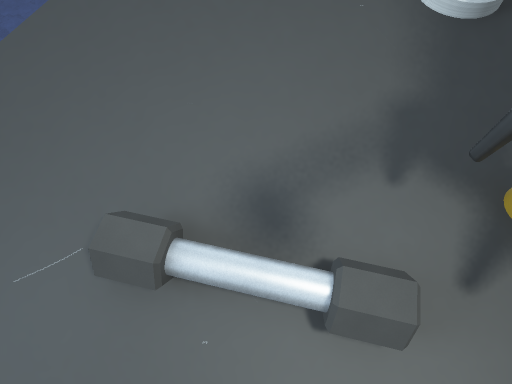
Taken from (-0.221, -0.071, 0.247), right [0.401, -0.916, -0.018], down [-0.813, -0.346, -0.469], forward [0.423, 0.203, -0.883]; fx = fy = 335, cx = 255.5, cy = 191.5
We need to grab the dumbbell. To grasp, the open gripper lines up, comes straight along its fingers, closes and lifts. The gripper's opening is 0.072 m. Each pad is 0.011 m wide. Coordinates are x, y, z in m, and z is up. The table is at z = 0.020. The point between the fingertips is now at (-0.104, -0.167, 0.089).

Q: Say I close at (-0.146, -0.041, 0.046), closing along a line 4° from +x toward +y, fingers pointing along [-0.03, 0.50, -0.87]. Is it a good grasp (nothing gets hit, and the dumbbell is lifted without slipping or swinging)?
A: No
